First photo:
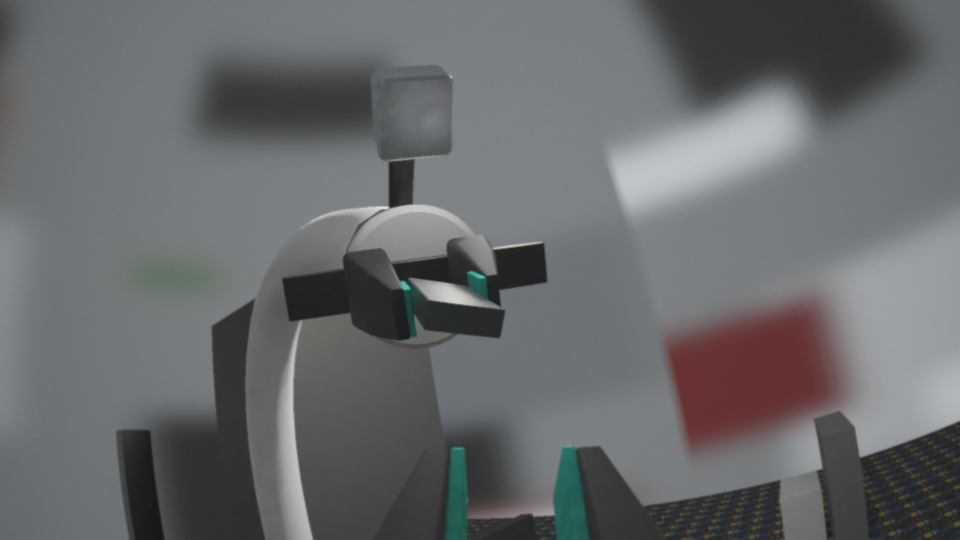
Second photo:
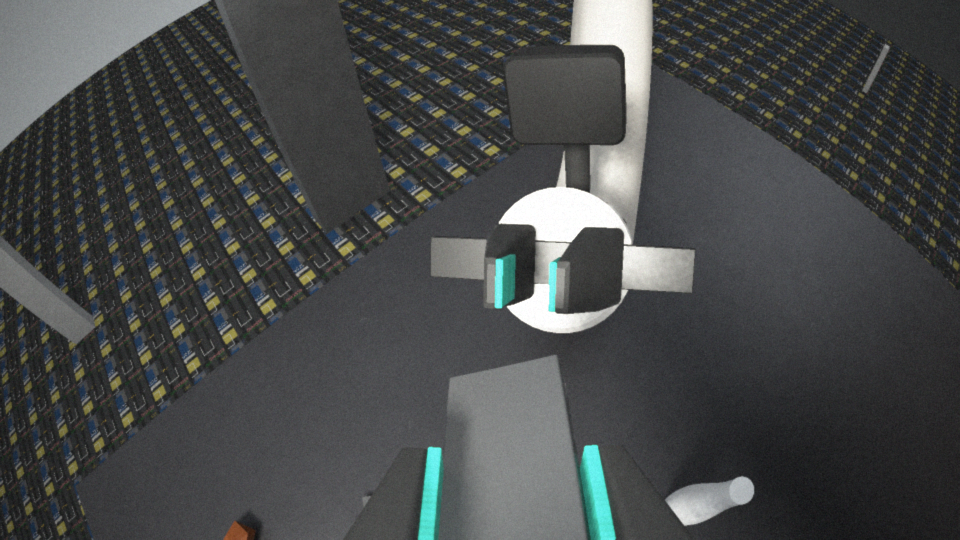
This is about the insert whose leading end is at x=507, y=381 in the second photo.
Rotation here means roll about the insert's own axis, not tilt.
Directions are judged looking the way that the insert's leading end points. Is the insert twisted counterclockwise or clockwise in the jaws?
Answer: Counterclockwise
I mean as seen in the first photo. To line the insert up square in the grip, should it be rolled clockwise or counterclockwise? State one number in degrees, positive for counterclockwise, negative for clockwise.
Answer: 16.4
